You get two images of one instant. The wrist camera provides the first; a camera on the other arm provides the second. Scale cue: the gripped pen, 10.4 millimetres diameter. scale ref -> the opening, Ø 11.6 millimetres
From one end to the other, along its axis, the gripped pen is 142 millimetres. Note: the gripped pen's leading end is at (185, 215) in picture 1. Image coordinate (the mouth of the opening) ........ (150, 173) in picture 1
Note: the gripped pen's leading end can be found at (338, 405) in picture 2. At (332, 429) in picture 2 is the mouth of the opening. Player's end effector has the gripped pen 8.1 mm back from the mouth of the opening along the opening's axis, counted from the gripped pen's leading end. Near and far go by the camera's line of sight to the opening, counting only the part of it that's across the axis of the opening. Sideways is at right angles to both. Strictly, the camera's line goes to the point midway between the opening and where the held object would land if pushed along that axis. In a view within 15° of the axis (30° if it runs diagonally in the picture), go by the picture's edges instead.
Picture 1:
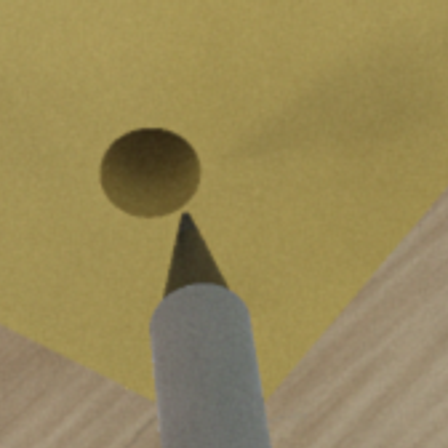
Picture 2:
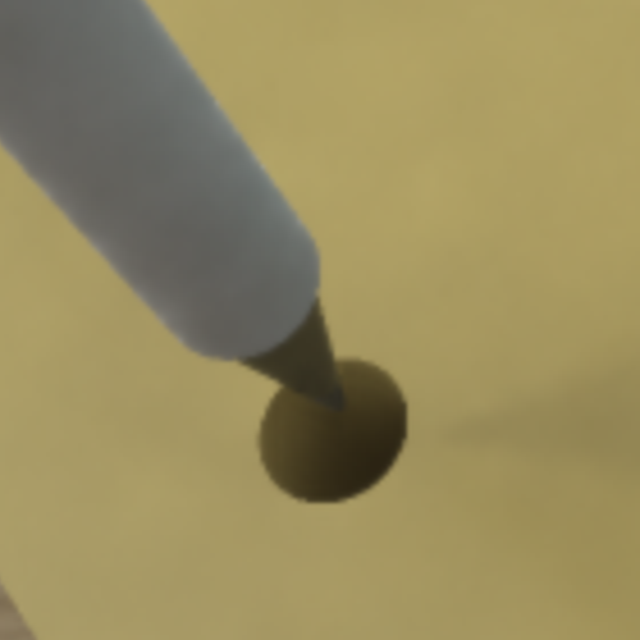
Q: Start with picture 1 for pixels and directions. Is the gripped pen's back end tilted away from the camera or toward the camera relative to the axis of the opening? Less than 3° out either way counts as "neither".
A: neither
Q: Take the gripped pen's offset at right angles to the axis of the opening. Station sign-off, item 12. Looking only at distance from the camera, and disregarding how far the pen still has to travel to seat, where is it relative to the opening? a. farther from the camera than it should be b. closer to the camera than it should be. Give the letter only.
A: a
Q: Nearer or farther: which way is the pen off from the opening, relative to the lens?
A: Farther
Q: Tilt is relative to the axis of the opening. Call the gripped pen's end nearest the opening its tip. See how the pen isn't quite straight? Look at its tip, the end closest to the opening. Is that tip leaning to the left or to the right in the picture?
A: Left
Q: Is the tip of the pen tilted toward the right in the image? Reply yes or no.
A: no
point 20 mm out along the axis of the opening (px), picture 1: (151, 271)
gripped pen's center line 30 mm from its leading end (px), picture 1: (207, 382)
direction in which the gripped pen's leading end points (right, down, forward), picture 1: [-0.02, -0.72, 0.69]
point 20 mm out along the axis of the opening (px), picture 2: (230, 311)
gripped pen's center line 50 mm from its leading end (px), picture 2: (45, 39)
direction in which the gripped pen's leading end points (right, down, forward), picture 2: [0.33, 0.38, 0.87]
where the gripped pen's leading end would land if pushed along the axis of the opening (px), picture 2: (376, 449)
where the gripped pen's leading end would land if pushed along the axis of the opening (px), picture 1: (184, 177)
